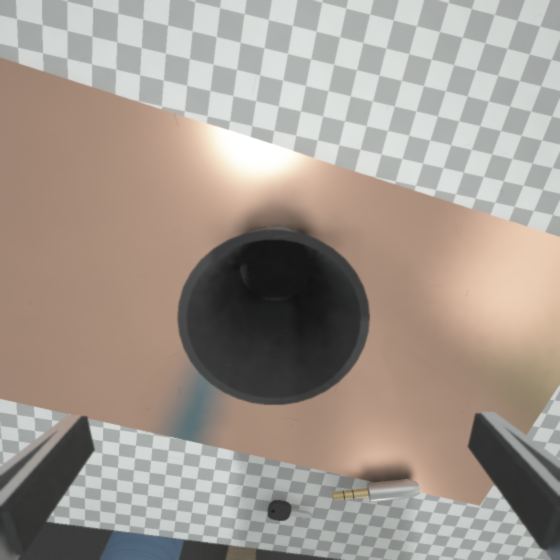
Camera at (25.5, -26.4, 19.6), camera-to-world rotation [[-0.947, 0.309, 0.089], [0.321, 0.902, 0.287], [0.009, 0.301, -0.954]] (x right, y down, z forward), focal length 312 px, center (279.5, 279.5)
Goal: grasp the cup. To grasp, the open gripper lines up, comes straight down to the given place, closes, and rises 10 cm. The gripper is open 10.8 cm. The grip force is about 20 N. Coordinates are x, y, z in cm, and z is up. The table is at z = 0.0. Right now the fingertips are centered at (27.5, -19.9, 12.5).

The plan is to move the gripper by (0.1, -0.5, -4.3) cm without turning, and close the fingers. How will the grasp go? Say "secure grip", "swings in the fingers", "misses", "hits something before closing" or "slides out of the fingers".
secure grip

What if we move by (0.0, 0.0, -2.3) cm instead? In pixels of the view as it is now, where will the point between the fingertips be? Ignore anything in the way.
(280, 381)

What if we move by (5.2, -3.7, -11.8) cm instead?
(182, 263)

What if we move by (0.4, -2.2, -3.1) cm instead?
(250, 320)

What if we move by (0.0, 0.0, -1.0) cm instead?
(281, 406)

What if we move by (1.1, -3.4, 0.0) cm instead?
(199, 340)

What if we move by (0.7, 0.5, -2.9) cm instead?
(269, 387)

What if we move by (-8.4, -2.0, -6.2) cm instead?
(450, 233)
